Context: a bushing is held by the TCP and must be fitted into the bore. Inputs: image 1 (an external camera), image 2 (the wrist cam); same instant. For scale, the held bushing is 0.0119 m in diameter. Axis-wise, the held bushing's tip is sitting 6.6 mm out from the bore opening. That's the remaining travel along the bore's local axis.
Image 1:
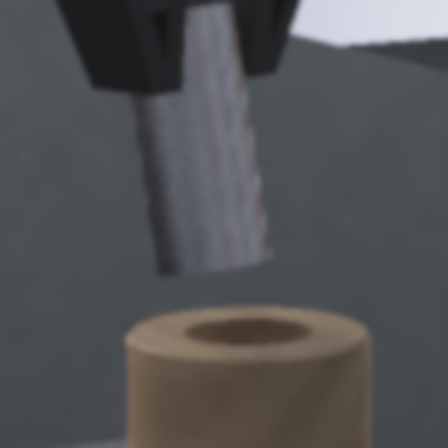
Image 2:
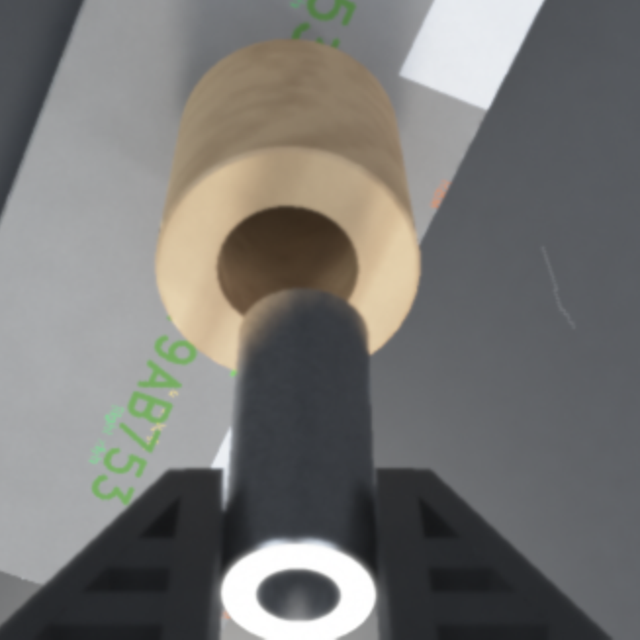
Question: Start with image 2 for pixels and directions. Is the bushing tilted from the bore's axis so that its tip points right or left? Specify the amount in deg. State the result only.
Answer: right, 1°
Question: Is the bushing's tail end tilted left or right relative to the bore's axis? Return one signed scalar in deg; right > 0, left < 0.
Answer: -1
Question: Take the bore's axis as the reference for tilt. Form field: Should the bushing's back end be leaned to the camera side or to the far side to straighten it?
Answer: The back end should be leaned 11° to the camera side.
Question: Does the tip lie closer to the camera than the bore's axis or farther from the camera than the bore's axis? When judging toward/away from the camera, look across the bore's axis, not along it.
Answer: farther
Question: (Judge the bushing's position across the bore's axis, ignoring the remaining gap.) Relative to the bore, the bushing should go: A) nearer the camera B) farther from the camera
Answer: A
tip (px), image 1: (214,267)
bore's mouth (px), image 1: (249,331)
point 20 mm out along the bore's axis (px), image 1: (248,140)
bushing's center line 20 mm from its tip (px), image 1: (185,75)
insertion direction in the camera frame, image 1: [0.00, 0.99, 0.10]
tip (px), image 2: (303,338)
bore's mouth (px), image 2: (287,269)
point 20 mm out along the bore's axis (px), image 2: (286,392)
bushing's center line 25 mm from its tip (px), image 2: (298,571)
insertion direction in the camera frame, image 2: [0.00, -0.35, 0.94]
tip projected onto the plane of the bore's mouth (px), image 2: (303,300)
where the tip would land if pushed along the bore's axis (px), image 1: (214,330)
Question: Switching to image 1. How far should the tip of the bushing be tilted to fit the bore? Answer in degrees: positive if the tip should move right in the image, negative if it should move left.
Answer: -8°
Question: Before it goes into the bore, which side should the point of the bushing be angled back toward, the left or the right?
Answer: It should be angled back toward the left.
